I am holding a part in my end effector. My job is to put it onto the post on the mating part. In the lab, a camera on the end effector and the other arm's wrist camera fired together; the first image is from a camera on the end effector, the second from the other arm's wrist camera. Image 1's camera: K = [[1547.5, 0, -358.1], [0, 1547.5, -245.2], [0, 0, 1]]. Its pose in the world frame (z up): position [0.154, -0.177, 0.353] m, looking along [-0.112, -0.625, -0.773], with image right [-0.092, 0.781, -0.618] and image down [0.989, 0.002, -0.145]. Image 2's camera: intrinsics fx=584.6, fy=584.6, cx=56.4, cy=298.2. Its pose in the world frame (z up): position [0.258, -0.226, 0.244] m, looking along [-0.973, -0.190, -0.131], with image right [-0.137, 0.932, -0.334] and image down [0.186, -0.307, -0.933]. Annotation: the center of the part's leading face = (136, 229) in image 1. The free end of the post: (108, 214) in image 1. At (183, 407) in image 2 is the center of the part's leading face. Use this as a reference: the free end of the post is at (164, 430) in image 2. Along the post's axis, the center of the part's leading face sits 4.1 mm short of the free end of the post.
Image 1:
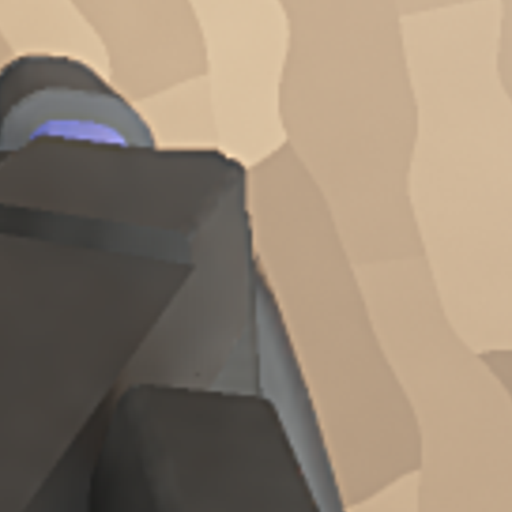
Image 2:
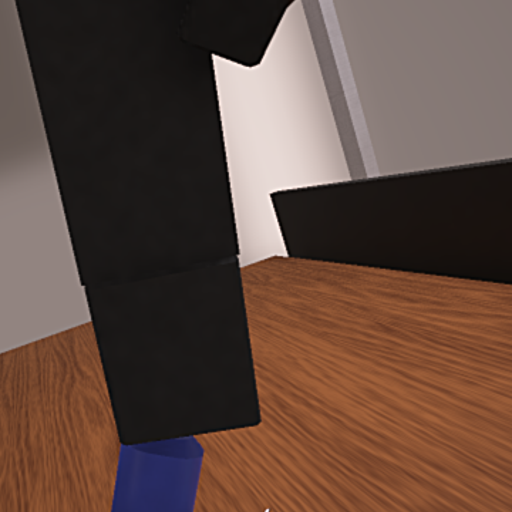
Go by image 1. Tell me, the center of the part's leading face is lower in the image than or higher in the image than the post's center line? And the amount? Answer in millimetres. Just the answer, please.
Lower, 0.5 mm
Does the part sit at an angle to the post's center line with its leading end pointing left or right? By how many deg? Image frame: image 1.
Right, 19.4°
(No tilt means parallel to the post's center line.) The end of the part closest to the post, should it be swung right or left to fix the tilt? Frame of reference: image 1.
It should be swung left.
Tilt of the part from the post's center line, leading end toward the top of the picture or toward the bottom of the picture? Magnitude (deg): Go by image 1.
Up, 7.6°
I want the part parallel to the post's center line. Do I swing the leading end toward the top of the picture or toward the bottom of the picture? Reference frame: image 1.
Down
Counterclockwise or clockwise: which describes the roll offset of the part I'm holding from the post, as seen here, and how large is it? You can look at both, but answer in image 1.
Counterclockwise, 3.2°.
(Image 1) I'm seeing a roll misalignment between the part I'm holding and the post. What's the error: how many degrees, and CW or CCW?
3.2° CCW
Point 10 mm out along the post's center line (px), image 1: (118, 233)
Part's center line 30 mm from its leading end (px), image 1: (35, 343)
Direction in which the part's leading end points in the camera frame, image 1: [0.52, -0.02, 0.85]
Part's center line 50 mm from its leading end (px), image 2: (114, 38)
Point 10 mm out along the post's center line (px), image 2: (175, 365)
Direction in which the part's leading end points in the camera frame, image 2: [0.23, 0.92, 0.31]
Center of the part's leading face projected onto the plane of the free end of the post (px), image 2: (179, 434)
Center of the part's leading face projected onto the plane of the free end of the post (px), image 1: (131, 221)
